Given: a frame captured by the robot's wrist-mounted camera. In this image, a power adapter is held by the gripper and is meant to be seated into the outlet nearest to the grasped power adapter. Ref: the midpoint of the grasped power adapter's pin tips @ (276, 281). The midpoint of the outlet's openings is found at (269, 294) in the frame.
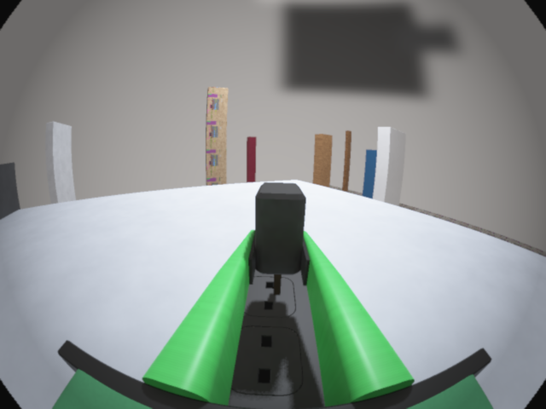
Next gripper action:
Move the power adapter 5 mm to the left and 3 mm away from the viewer. Then push it straight in.
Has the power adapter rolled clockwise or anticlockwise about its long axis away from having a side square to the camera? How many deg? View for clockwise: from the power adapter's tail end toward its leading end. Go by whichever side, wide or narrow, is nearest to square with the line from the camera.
anticlockwise, 1°
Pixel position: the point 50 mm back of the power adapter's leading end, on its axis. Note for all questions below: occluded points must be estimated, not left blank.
(279, 205)
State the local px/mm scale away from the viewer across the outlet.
0.9
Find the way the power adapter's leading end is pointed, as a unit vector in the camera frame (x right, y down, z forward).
[-0.02, 0.97, 0.26]
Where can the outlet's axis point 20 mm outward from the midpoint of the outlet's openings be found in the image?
(269, 270)
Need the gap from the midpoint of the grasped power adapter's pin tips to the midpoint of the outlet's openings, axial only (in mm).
14 mm
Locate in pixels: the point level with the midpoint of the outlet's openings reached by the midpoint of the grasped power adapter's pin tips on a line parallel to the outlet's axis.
(276, 297)
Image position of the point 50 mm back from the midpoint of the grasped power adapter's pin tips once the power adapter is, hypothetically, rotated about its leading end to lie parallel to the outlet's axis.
(279, 205)
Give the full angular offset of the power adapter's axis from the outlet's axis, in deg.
0°
